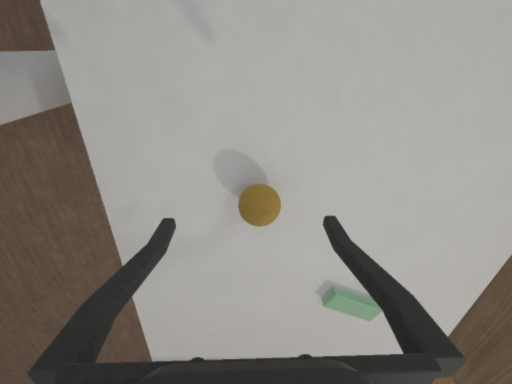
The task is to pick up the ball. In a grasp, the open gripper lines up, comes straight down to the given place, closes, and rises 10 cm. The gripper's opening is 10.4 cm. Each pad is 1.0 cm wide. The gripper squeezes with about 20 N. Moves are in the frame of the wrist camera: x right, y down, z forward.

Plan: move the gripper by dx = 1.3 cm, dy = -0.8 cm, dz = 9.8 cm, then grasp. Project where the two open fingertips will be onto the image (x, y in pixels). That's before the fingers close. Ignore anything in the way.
(216, 205) and (310, 203)

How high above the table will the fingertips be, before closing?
1.9 cm

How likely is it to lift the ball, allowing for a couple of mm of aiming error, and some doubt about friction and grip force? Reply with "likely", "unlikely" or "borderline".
likely
